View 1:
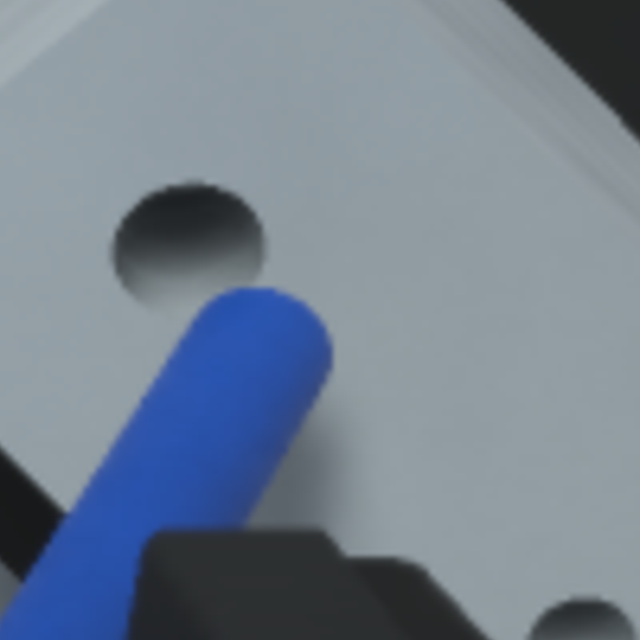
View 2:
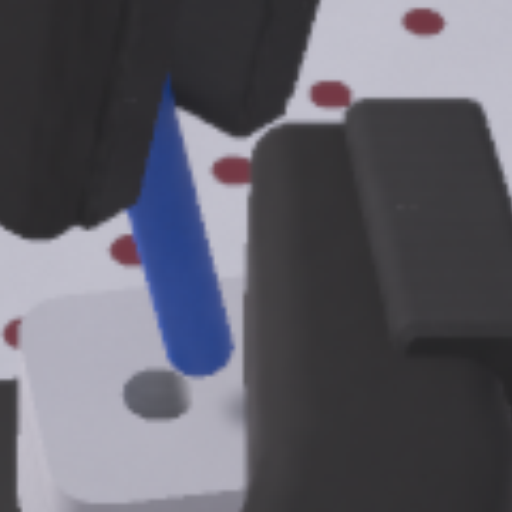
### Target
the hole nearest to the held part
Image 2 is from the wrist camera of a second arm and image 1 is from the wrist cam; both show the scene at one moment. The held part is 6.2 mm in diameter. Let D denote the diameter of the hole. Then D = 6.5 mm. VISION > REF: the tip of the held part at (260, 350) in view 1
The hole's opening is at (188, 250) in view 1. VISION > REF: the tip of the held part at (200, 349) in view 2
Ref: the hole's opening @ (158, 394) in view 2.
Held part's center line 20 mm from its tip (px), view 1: (155, 523)
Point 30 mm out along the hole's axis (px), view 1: (239, 544)
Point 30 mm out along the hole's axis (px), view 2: (169, 157)
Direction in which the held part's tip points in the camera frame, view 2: [0.20, 0.57, 0.80]
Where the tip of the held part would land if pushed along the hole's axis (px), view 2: (198, 387)
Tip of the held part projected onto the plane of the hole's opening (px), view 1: (250, 304)
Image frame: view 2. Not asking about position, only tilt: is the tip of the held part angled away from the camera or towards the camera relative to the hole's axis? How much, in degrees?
13° away
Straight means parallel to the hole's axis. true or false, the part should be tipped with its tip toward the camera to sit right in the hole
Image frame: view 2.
true
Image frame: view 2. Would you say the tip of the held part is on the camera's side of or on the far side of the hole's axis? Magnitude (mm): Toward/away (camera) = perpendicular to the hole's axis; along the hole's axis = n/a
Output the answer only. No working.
1.1 mm to the far side
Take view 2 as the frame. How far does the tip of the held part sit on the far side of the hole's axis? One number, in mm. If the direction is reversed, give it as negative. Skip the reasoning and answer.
+1.1
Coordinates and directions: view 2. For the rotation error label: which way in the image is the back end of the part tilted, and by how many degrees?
Left, 10°
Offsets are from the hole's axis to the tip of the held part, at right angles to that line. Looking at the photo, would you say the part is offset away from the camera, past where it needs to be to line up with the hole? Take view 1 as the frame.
Yes
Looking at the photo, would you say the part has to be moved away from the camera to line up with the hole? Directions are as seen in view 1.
No
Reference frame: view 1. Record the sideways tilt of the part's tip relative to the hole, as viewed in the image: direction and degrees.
Right, 15°
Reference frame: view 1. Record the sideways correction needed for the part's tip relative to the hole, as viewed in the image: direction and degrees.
Left, 15°
